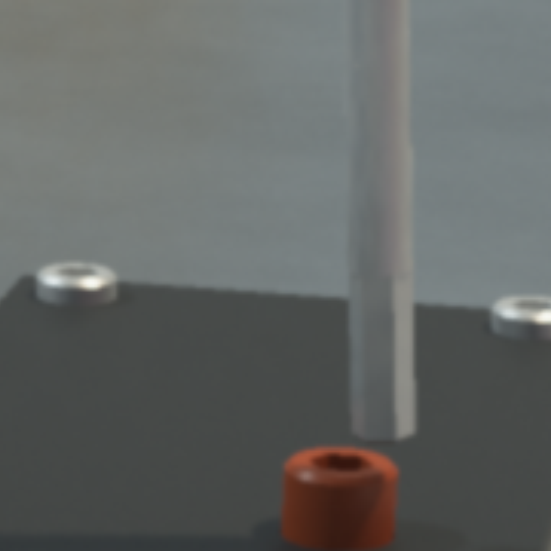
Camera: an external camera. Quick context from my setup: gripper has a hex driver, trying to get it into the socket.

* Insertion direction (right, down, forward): [-0.02, 0.93, 0.38]
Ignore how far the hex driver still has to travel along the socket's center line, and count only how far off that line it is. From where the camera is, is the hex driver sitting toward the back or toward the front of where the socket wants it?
front
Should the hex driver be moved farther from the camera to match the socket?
Yes
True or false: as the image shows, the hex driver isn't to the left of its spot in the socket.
True
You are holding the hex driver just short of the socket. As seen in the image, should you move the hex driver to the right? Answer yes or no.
No
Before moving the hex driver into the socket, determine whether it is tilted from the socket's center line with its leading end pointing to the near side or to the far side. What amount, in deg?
1 degree to the near side
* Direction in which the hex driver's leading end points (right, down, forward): [0.06, 0.93, 0.36]
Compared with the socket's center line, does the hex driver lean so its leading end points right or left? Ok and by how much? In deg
4 degrees right
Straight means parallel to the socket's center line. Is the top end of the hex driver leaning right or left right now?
Left
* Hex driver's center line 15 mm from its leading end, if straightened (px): [398, 183]
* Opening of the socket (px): [341, 462]
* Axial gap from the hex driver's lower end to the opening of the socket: 2 mm
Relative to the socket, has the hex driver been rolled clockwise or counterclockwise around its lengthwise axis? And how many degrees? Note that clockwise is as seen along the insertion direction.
1 degree counterclockwise
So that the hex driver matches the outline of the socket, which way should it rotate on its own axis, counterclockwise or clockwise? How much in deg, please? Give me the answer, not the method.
1 degree clockwise
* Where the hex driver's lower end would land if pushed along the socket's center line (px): [380, 474]
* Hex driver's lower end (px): [383, 436]
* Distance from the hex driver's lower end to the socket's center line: 3 mm
